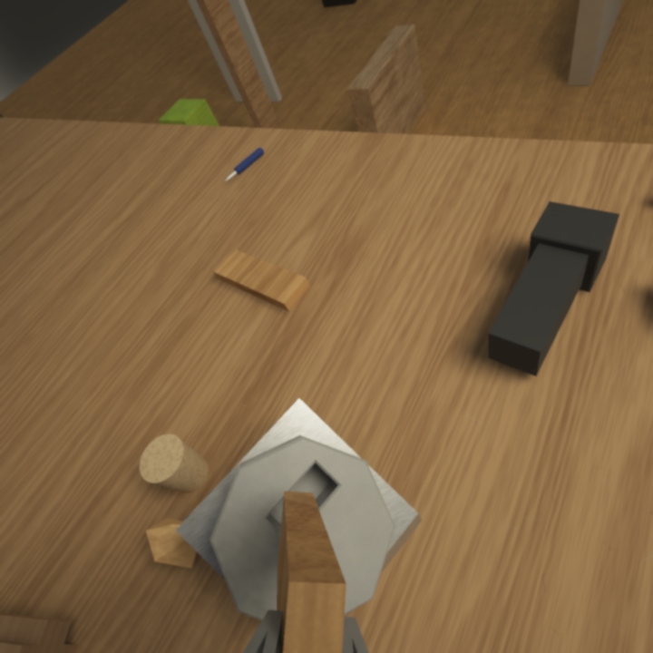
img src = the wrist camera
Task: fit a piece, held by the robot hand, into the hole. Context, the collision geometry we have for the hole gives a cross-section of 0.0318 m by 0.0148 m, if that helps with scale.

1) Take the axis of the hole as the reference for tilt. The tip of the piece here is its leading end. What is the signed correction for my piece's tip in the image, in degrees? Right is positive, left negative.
-2°
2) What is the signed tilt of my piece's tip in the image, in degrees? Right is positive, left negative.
2°
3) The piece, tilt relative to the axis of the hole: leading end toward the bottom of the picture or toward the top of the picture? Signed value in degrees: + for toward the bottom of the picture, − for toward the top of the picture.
-2
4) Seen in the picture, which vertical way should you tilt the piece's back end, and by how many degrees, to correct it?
Up, 2°
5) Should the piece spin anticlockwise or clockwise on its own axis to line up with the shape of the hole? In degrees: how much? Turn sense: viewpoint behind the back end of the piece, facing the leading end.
39° clockwise
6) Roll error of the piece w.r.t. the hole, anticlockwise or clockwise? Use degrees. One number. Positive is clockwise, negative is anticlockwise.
-39
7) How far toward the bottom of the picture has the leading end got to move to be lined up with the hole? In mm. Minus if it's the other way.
-5.7
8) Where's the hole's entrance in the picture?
[303, 501]
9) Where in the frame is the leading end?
[295, 530]
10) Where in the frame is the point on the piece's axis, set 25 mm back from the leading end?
[297, 551]
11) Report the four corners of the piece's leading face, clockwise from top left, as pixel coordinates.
[284, 491], [312, 492], [306, 570], [277, 569]
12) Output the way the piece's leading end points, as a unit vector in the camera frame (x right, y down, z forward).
[-0.11, 0.17, 0.98]
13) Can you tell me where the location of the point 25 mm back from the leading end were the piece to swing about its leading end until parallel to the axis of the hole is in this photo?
[300, 549]
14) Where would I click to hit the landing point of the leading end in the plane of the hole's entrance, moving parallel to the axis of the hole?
[291, 515]
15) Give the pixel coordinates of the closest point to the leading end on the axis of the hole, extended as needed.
[308, 514]
